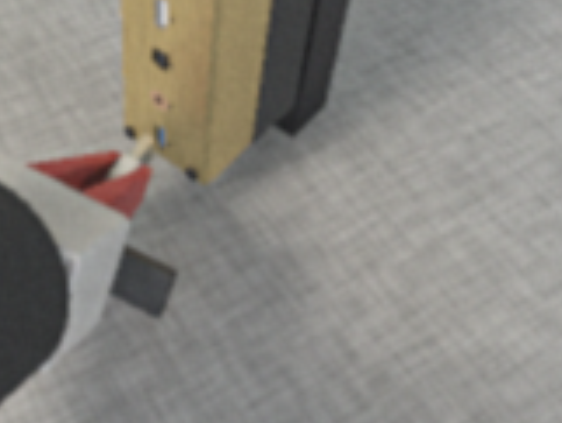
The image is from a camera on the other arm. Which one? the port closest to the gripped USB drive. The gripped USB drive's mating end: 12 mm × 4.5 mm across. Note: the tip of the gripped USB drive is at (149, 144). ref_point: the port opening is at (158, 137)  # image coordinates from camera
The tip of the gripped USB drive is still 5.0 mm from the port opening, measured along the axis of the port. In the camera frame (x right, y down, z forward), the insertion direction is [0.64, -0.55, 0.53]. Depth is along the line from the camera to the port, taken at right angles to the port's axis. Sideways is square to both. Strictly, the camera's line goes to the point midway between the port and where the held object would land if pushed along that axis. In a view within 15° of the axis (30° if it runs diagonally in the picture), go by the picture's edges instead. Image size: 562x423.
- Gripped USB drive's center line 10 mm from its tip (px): (136, 163)
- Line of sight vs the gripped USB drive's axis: 61°
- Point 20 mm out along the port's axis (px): (123, 167)
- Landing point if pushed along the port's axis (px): (158, 137)
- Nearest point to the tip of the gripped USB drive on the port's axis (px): (149, 144)

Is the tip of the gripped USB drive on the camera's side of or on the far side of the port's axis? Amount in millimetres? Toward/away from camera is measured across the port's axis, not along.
Hard to tell from this view: probably between 5.0 mm to the camera's side and 6.0 mm to the far side. A closer look or another angle would help.

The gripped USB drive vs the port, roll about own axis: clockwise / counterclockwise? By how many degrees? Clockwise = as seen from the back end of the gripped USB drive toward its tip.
Hard to tell from this view: somewhere between 47° clockwise and 5° counterclockwise. I'd look again from closer, or from another side.

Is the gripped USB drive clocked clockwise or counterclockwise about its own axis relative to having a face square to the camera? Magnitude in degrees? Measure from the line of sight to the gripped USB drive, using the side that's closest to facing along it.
Unclear from this view: somewhere between 10° counterclockwise and 62° counterclockwise. A closer look or another angle would help.

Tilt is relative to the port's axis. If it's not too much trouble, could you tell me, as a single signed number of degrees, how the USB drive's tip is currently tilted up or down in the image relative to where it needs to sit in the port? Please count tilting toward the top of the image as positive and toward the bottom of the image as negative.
+12°

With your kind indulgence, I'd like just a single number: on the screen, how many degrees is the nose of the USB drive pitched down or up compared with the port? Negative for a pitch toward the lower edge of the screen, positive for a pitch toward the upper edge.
+12°

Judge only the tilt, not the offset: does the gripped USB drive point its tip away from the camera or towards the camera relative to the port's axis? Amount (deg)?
Hard to tell from this view: somewhere between 25° towards and 5° away. A closer look or another angle would help.
